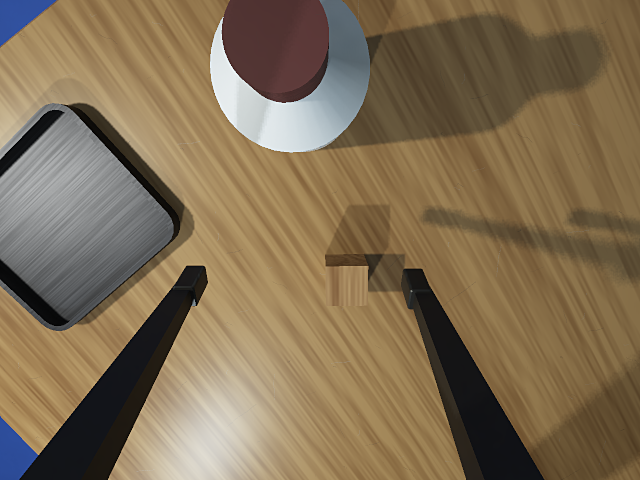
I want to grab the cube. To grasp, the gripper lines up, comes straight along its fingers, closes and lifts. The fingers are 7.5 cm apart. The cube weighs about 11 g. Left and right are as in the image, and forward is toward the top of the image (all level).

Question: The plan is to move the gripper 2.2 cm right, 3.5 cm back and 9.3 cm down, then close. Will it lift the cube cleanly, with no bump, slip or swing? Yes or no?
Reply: Yes

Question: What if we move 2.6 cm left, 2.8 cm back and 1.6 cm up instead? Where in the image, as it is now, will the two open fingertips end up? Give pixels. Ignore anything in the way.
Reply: (127, 362) and (333, 365)

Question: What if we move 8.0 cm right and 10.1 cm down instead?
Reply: (376, 223) and (491, 225)
